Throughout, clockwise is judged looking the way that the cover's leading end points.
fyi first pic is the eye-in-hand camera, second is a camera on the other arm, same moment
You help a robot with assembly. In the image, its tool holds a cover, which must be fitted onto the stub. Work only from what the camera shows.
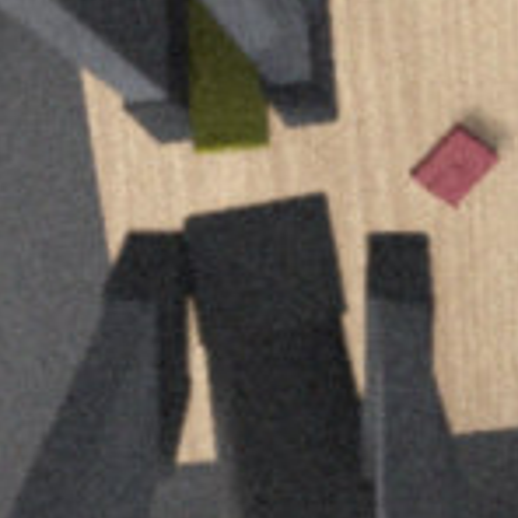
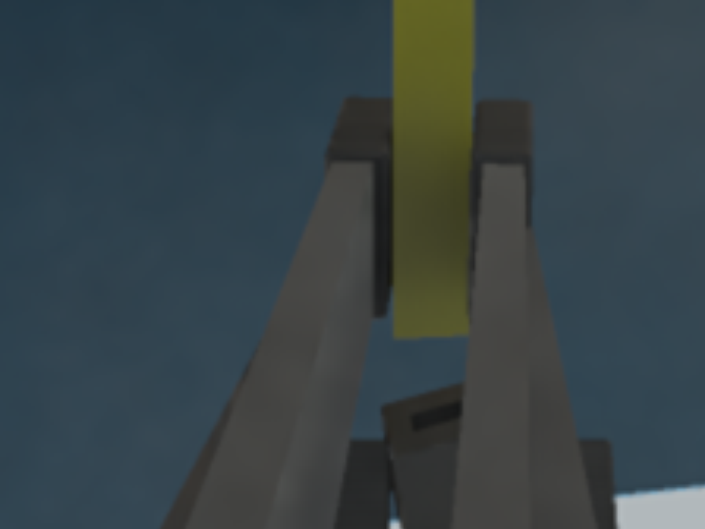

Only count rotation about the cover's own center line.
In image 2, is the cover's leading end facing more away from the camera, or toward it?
Toward

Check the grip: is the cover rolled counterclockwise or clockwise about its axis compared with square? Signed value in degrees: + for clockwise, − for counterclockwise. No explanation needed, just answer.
9
